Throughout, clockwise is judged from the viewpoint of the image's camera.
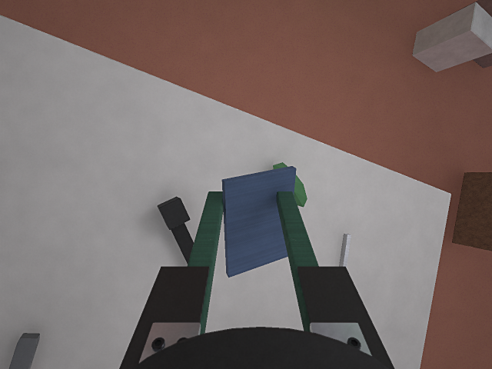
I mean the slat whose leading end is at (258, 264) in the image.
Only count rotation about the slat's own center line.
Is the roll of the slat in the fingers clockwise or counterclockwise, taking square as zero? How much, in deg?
Counterclockwise, 26°
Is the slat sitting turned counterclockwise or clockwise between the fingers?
Counterclockwise
